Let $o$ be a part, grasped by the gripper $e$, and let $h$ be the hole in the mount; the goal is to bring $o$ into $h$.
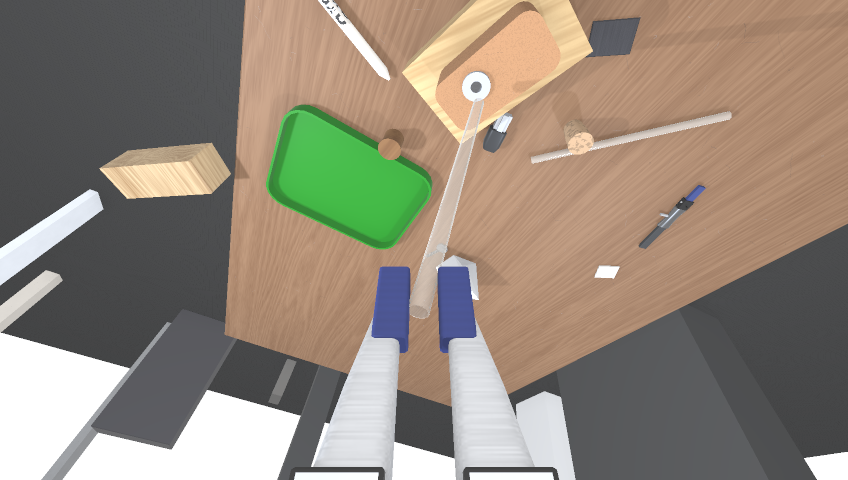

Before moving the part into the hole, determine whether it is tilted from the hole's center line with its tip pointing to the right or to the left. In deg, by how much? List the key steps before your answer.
Tip at (478, 103)
50 mm back along its center line: (468, 139)
If it were straight, that would be at (478, 140)
The difference has a component of 10.6 px to the left
At about 1.96 px/mm, that's 10.6 / 1.96 = 5.4 mm
Its tail end leans asin(5.4 / 50) = 6° that way, so its tip points to the right
Answer: right, 6°

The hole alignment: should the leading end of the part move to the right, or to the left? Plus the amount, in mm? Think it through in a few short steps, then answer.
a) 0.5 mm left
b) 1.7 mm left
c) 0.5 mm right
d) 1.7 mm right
Tip at (478, 103), hole at (476, 87)
Gap along the axis ≈ 19.0 mm
Pushed straight in, it lands at (478, 92)
Its miss has a component of 2.6 px to the right
Scale that way ≈ 1.53 px/mm
Offset = 2.6 / 1.53 = 1.7 mm
Answer: b

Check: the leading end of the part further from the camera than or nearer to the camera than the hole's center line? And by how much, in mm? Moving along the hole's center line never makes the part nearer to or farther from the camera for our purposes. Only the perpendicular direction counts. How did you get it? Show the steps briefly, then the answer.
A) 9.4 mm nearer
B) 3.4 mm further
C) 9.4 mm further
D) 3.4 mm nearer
Tip at (478, 103), hole at (476, 87)
Gap along the axis ≈ 19.0 mm
Pushed straight in, it lands at (478, 92)
Its miss has a component of 5.3 px further from the camera
Scale that way ≈ 1.57 px/mm
Offset = 5.3 / 1.57 = 3.4 mm
Answer: B

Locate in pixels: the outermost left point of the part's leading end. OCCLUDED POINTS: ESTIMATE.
(473, 103)

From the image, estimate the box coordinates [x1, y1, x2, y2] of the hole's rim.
[470, 81, 481, 92]

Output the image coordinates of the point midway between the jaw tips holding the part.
(424, 275)

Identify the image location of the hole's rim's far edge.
(476, 92)

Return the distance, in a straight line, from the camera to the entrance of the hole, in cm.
24.0 cm

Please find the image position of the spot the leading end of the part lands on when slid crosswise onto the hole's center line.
(476, 97)

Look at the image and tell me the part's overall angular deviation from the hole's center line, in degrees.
6°
